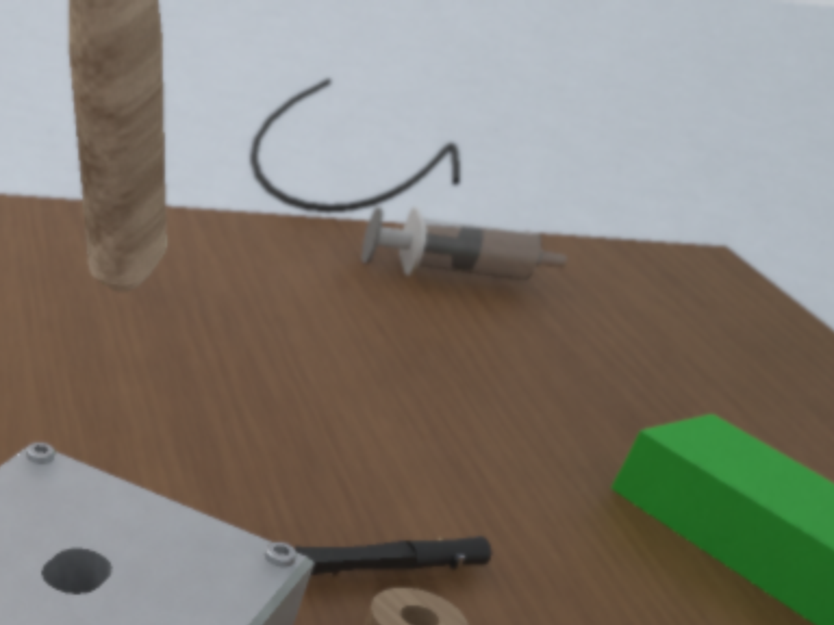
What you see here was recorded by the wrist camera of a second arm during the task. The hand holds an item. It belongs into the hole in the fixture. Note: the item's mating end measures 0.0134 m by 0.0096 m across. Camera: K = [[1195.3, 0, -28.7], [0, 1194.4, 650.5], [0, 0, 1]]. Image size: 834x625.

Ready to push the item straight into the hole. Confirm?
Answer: Not yet. Swing the item's tail end 10 degrees to the right and 21 degrees further from the camera, pivoting on its lower end. Roll it 10 degrees anticlockwise, as seen from its tail end. Then slide it straight in.
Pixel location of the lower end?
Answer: (128, 274)
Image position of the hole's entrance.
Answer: (77, 570)
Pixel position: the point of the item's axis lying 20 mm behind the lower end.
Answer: (122, 167)
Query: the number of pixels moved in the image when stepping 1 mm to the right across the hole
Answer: 5.3
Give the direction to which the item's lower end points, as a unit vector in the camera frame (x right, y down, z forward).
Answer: [0.16, 0.51, 0.85]
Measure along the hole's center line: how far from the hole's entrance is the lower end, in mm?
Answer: 58.7 mm
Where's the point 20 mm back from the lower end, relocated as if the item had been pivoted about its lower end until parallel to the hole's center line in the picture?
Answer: (151, 144)
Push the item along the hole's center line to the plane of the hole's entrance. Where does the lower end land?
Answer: (77, 570)
